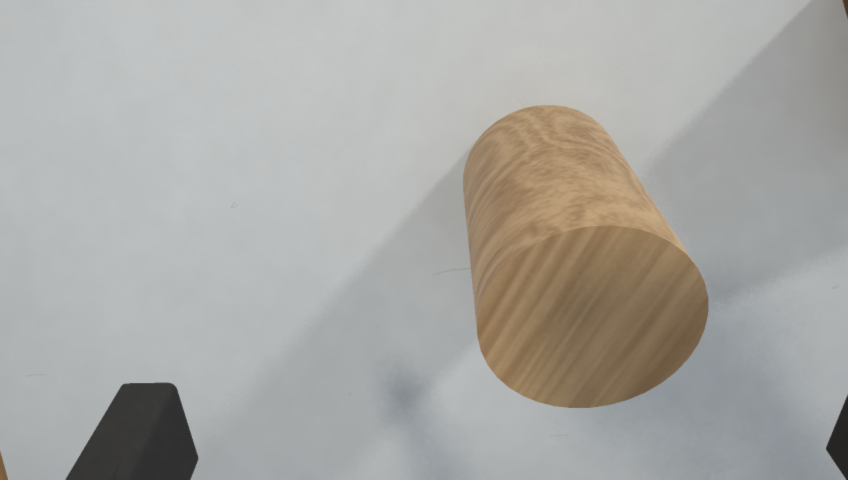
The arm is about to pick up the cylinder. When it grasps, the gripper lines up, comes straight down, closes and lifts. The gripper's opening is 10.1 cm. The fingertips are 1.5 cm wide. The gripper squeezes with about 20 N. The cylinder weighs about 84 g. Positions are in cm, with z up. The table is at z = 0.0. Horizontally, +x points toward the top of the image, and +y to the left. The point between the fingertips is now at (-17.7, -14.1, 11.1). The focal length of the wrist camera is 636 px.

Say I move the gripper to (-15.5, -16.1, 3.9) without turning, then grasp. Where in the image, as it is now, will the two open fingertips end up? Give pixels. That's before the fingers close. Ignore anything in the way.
(351, 125) and (783, 112)

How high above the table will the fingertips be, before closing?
3.9 cm

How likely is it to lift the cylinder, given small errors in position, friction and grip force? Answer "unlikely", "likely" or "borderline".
unlikely
